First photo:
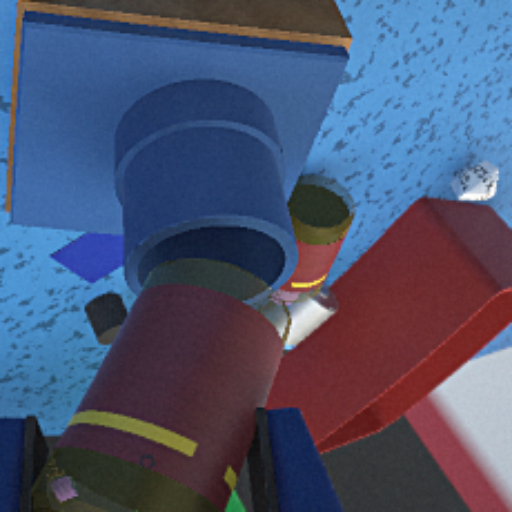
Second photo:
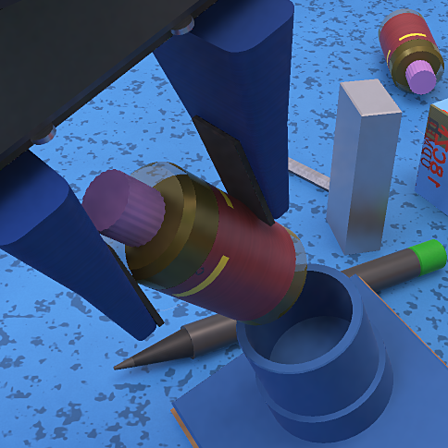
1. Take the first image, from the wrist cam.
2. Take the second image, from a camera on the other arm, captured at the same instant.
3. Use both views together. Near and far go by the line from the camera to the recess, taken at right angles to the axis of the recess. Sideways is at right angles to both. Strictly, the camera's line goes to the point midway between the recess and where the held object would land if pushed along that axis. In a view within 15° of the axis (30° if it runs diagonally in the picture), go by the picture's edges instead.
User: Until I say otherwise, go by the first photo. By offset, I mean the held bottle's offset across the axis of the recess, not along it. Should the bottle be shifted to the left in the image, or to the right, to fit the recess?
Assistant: It should be shifted to the left.
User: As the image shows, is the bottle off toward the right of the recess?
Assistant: Yes
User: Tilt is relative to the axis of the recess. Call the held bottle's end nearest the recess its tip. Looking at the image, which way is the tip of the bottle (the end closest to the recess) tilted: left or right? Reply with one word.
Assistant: right
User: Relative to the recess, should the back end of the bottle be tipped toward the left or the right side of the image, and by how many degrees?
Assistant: Toward the right side, 23.9 degrees
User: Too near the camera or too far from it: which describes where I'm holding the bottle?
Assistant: Too near the camera.
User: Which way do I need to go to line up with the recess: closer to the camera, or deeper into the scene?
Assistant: Deeper into the scene.
